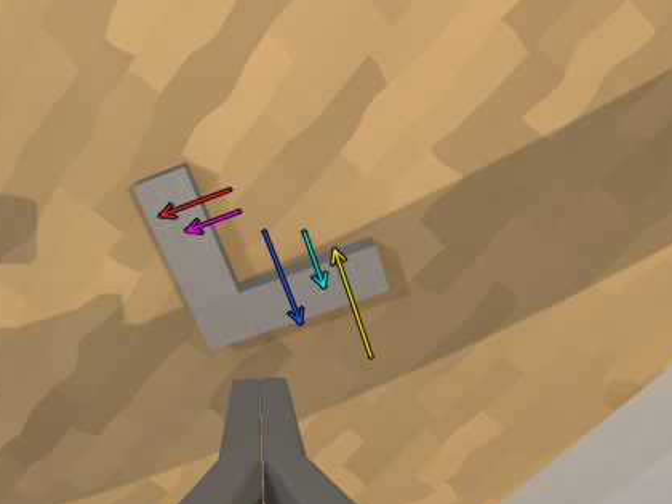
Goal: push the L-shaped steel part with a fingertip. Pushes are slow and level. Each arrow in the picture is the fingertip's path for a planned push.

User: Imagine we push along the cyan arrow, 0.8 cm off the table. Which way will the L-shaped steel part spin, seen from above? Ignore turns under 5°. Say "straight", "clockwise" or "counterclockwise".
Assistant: clockwise

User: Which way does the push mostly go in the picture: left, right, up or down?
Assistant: down
